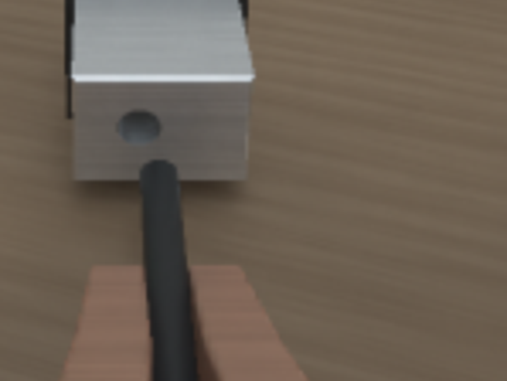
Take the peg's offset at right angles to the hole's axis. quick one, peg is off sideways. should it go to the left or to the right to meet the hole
to the left

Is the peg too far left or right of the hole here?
right

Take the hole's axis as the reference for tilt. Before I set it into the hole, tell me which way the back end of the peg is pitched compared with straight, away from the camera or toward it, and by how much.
Toward the camera by 3°

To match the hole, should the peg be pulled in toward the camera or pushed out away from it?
Pulled in

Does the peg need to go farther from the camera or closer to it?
Closer to the camera, by 5.4 mm.
